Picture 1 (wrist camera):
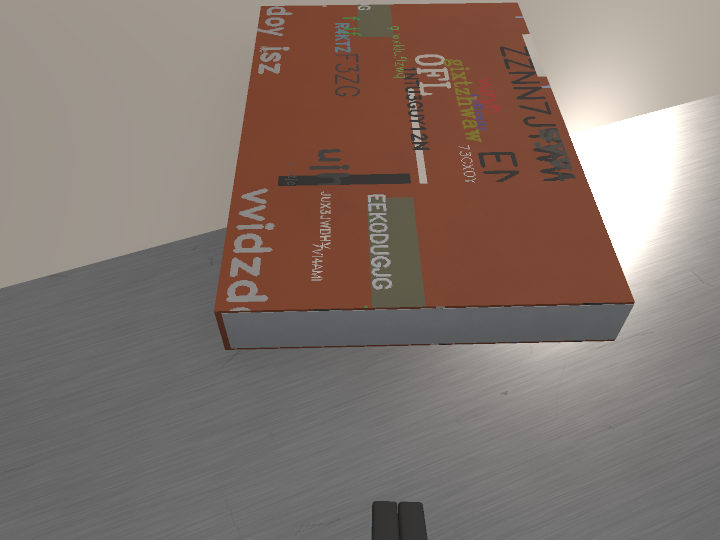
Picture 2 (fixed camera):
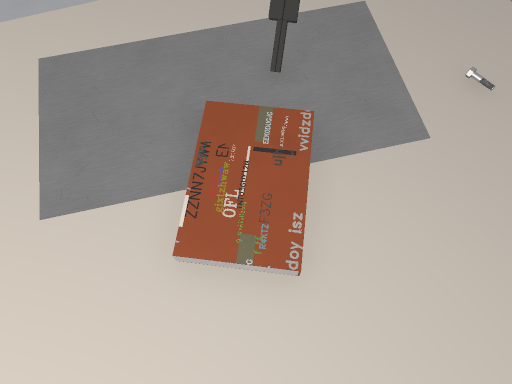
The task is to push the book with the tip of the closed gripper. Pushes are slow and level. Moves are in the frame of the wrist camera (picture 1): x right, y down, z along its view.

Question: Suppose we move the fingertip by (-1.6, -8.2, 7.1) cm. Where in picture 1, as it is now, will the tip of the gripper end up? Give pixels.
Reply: (341, 220)

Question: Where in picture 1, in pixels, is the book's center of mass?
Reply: (402, 139)

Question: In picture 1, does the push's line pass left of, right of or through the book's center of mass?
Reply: Left of it

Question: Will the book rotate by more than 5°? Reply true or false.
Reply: true

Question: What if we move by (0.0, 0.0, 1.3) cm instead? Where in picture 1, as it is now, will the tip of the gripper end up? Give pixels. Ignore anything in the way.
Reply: (394, 500)
